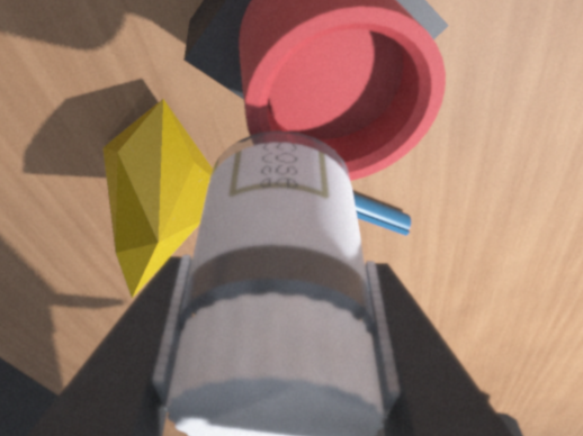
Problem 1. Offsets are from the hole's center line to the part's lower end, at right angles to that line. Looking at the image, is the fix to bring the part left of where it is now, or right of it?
The fix is to bring it right.
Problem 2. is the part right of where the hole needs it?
no
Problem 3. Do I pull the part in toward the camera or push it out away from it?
Pull it in toward the camera, 13.7 mm.
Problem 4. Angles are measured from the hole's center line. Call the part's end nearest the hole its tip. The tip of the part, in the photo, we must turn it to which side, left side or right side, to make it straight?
left
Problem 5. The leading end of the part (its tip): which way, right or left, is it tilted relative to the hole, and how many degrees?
Right, 7°
